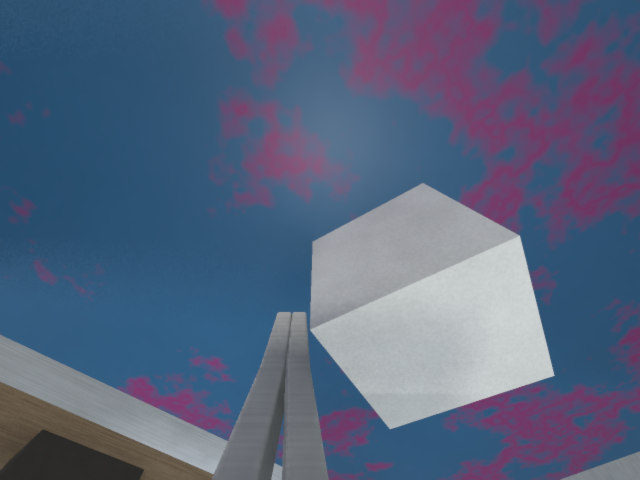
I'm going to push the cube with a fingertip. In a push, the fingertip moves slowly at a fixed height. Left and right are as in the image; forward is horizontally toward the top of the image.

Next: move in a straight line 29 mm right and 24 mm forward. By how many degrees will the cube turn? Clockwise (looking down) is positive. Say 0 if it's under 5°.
21

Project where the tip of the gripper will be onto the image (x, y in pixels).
(364, 280)

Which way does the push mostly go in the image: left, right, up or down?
right

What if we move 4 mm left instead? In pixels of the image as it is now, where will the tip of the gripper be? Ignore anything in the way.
(284, 328)
